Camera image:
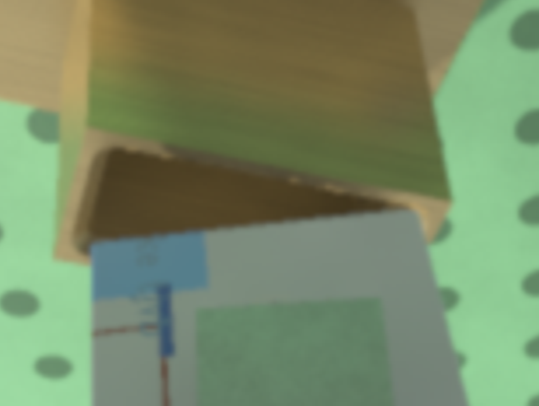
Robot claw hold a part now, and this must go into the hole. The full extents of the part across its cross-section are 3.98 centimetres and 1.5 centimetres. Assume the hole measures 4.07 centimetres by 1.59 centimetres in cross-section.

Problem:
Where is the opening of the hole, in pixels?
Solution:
(250, 231)
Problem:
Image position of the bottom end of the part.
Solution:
(258, 268)
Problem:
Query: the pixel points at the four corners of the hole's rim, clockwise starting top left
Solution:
(109, 155), (417, 217), (372, 297), (84, 245)
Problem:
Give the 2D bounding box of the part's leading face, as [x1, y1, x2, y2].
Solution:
[98, 210, 410, 322]
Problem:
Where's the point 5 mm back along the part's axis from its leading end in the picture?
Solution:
(261, 295)
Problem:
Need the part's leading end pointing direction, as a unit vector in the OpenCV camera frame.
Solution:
[-0.09, -0.76, 0.65]
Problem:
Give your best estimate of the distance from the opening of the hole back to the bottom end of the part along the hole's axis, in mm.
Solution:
9 mm
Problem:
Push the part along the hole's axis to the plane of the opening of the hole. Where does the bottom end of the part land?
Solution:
(254, 215)
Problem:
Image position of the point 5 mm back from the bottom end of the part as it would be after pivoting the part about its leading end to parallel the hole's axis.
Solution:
(260, 298)
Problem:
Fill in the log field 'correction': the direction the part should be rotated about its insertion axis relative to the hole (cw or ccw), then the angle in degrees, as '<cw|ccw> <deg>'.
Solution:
cw 20.9
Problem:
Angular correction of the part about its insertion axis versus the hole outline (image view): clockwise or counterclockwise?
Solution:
clockwise
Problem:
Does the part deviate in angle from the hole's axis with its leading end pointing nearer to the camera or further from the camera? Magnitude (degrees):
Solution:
further, 5.4 degrees
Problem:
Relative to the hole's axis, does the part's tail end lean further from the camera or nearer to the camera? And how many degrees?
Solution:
nearer, 5.4 degrees
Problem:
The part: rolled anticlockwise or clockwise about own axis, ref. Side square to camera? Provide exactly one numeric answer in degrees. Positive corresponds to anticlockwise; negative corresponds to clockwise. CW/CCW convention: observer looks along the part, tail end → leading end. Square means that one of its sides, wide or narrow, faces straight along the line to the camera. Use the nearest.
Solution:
-1.7
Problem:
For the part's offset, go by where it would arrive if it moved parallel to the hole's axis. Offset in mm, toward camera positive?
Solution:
3 mm
